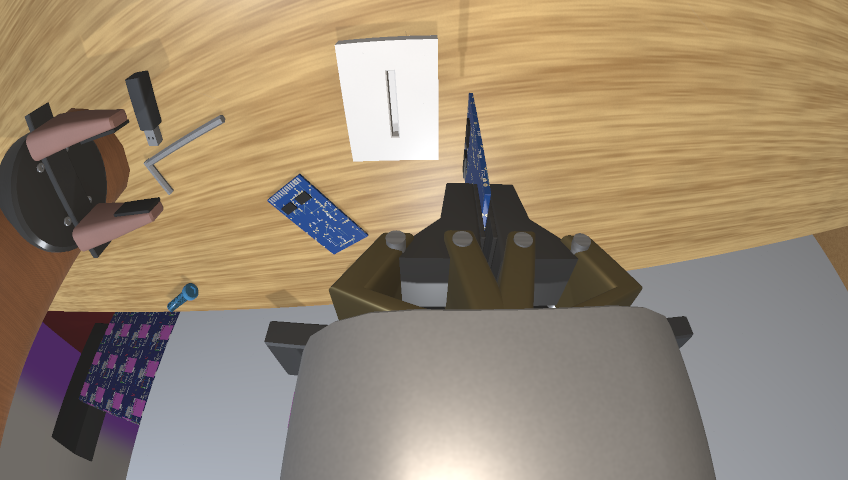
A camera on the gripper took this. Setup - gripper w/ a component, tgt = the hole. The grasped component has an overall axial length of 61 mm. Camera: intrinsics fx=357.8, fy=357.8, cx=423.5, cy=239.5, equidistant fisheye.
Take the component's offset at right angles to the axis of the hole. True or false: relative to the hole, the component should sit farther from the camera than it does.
True
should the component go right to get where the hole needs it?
no
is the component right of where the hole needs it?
yes
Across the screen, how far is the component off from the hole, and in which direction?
32.8 mm to the right
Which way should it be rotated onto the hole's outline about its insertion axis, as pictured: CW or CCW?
CCW
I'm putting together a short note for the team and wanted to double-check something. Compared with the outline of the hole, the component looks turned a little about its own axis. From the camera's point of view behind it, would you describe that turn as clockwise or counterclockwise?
Clockwise
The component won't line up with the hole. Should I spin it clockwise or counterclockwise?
Spin it 2° counterclockwise.
